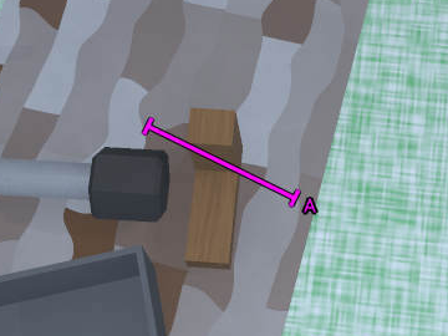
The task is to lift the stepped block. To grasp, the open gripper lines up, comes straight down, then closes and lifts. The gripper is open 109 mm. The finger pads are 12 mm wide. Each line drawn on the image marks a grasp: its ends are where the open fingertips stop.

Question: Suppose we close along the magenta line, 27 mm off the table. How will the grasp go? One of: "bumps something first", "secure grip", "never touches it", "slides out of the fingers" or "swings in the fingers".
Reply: secure grip
